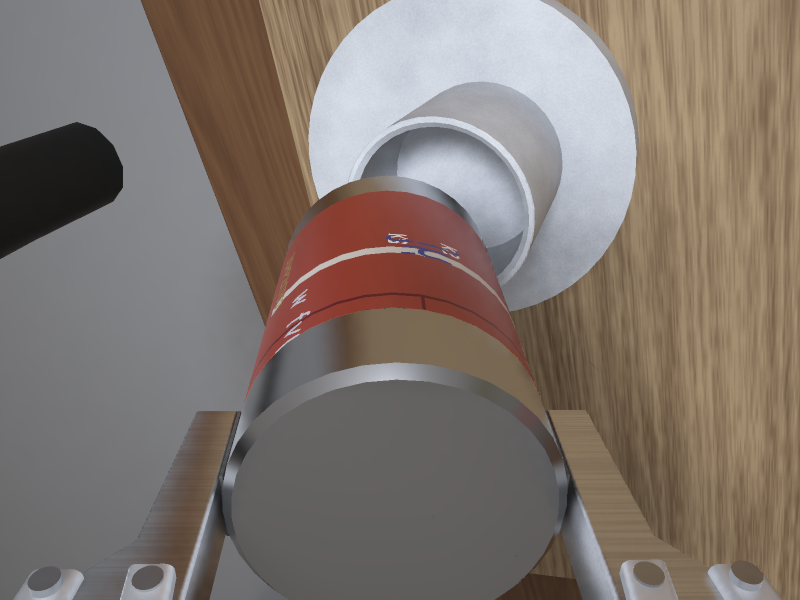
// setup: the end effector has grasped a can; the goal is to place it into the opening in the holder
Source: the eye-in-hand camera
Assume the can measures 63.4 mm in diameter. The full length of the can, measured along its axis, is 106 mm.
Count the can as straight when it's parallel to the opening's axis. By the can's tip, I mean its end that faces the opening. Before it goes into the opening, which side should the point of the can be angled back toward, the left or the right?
It should be angled back toward the right.
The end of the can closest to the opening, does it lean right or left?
It leans left.
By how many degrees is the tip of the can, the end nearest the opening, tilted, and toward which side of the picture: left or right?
21° to the left
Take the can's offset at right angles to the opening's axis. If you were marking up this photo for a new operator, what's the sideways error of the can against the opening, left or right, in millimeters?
Left, 2 mm
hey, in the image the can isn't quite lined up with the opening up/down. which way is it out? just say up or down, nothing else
down
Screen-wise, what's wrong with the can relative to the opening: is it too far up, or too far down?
It's too far down on the screen.
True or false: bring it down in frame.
False
